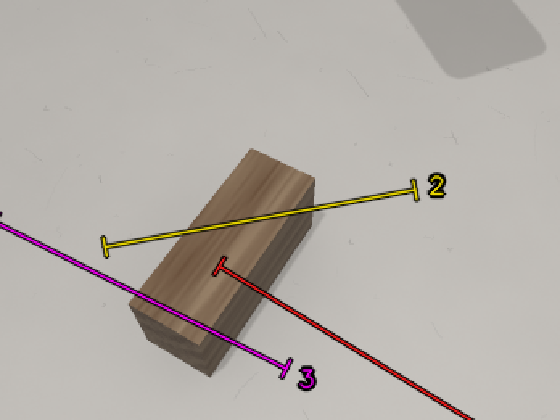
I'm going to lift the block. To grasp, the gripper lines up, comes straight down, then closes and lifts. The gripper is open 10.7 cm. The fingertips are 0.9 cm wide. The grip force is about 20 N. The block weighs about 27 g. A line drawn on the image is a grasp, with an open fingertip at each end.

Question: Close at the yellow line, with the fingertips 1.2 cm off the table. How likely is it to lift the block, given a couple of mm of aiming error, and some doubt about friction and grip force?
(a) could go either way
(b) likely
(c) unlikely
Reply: b
